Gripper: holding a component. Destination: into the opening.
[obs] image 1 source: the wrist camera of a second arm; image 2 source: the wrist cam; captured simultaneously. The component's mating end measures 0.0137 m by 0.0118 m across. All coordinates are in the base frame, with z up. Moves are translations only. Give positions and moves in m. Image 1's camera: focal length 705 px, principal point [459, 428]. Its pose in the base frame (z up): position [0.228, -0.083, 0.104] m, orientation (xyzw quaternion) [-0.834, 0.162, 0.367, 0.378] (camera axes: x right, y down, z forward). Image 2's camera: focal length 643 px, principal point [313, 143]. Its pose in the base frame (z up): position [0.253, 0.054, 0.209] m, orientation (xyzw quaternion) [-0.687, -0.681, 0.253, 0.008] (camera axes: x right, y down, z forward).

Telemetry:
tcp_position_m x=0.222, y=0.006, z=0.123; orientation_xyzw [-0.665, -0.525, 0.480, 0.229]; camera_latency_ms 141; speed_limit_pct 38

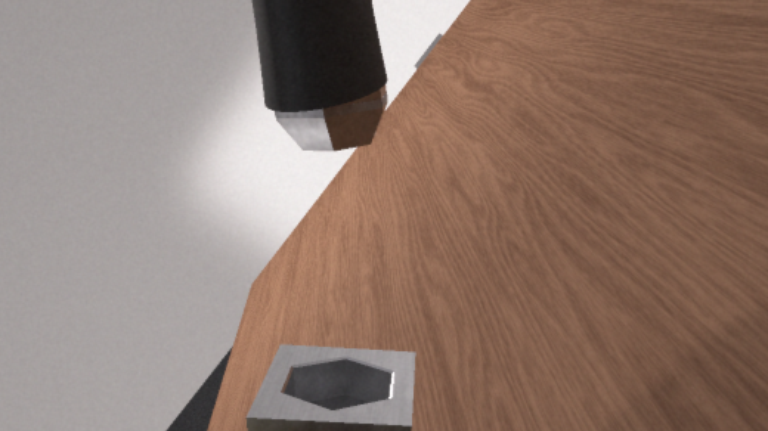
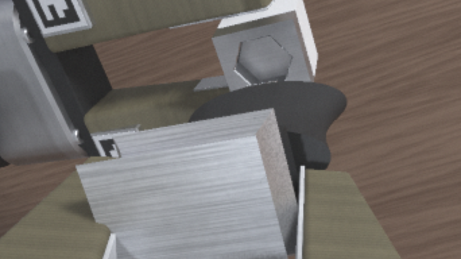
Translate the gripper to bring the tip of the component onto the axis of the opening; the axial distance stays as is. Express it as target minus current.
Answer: x=0.001, y=-0.006, z=0.000

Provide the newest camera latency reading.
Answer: 141 ms

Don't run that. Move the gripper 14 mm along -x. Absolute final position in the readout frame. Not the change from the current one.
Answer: x=0.208, y=0.006, z=0.123
